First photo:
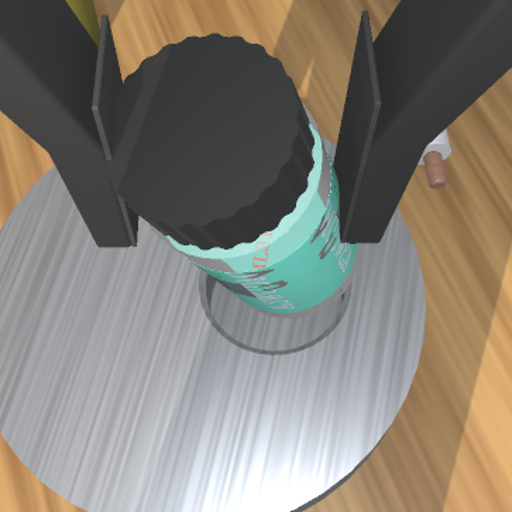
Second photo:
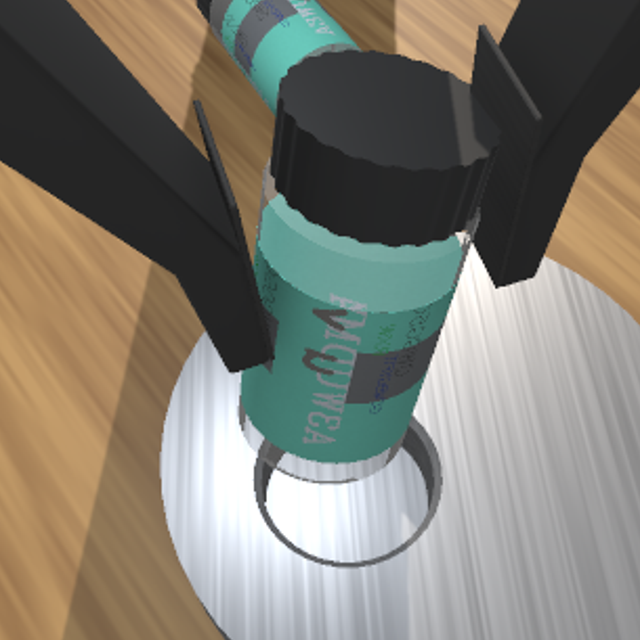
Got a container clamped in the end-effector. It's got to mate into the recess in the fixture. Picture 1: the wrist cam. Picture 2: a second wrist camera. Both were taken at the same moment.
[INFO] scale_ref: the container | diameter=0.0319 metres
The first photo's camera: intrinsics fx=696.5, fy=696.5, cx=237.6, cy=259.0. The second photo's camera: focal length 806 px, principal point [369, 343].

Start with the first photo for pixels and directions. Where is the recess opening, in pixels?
[274, 281]

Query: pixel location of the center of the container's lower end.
[292, 252]

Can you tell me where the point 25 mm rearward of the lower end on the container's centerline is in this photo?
[267, 219]

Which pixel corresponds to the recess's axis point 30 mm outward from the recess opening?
[270, 229]

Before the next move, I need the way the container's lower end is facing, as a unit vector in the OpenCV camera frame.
[0.28, 0.26, 0.92]

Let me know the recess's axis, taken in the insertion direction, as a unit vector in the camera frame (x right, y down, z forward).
[0.08, 0.42, 0.90]

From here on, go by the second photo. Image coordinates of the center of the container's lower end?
[321, 420]

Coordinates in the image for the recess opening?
[348, 474]

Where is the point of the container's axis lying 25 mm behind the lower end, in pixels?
[342, 328]

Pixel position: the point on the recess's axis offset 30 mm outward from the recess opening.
[351, 410]

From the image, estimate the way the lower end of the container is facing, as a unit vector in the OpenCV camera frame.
[-0.18, 0.69, 0.70]

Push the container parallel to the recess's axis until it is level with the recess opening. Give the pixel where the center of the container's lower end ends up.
[322, 468]

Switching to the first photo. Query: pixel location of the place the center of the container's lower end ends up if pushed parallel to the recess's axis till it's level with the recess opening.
[293, 290]

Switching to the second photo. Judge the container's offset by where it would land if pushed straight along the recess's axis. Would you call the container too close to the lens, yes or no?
No

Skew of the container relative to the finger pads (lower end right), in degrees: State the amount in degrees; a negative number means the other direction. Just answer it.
-16

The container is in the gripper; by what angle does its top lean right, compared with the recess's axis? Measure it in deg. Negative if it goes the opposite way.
+8

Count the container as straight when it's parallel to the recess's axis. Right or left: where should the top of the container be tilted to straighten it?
left

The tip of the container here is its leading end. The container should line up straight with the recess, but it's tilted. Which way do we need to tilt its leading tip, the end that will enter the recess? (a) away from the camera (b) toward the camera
a

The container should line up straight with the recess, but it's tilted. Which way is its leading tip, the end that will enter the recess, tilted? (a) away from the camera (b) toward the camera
b
